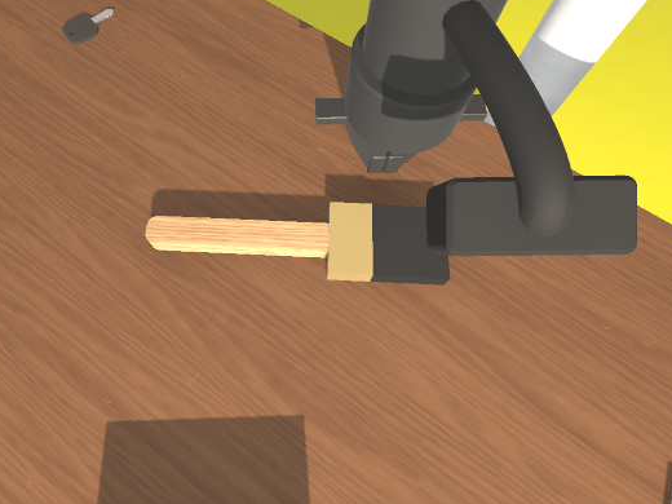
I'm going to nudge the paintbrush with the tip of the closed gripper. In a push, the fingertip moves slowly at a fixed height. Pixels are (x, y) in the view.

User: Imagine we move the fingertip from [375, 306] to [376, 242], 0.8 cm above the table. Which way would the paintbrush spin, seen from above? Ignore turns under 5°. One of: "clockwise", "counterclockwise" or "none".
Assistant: counterclockwise
